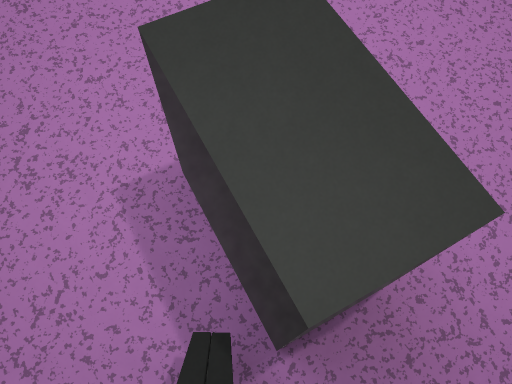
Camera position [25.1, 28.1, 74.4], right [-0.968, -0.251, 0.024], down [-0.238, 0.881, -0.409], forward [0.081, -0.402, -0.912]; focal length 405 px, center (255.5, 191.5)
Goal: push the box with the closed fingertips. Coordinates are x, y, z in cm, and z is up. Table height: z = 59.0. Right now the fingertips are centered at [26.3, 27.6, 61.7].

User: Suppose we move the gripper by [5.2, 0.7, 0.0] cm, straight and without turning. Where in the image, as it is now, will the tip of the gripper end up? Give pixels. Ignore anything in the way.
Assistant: [37, 319]

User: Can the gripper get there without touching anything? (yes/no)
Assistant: yes

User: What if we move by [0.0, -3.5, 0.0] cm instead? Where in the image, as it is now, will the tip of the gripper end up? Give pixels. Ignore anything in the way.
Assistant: [243, 234]
